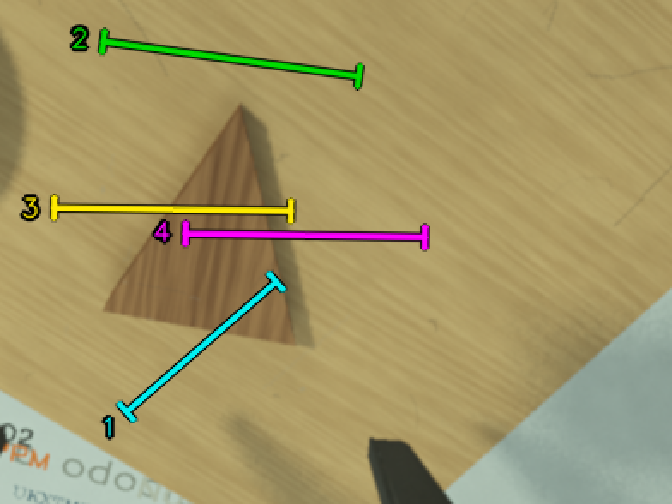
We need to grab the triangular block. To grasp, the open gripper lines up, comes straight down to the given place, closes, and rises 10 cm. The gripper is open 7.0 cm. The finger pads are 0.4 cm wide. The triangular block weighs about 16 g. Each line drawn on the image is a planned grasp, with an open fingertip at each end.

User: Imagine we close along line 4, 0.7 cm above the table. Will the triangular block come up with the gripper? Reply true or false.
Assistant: false
